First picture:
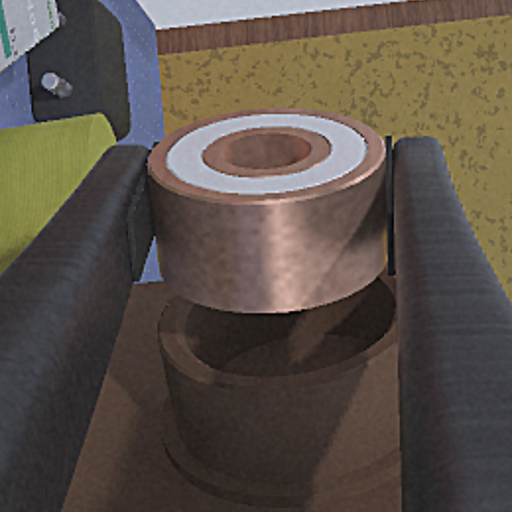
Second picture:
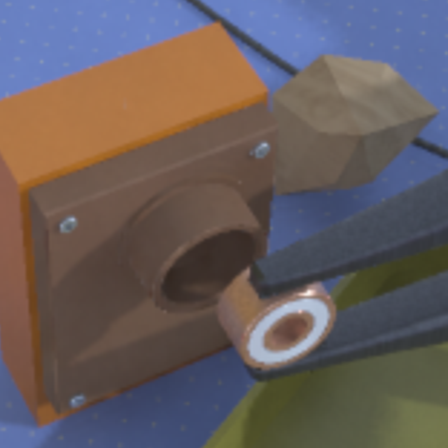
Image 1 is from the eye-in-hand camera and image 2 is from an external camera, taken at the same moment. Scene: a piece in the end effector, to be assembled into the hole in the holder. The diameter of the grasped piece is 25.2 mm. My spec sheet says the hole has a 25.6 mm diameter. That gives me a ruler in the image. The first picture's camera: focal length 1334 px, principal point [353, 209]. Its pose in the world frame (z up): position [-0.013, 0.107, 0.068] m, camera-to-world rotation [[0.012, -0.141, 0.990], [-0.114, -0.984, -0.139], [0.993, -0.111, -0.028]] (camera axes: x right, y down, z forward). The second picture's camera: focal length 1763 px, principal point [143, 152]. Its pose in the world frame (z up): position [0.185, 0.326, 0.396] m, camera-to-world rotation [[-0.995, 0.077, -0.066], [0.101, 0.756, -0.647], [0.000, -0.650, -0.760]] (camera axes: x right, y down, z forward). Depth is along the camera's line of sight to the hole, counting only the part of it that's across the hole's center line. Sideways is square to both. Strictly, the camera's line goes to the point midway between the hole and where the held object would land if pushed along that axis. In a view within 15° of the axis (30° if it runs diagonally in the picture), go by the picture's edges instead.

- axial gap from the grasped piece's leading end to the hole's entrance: 12.2 mm

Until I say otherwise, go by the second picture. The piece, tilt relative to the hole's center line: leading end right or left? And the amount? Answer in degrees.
right, 1.0°

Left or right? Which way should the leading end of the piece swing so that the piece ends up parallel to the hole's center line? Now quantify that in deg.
left, 1.0°
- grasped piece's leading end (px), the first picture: [274, 255]
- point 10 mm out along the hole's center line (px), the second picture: [230, 300]
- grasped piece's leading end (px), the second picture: [265, 294]
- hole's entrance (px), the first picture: [288, 308]
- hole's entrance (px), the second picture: [211, 270]
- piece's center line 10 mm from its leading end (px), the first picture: [268, 172]

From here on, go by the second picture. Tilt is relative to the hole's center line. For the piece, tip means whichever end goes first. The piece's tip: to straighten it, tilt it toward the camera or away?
Toward, by 5.1°.

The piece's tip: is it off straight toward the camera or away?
Away, by 5.1°.
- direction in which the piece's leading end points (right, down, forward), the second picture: [-0.40, -0.64, 0.65]
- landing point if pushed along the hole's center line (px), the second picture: [240, 257]
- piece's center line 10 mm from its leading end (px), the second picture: [284, 324]
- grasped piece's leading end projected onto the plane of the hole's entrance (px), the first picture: [289, 346]
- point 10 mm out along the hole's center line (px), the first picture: [276, 236]
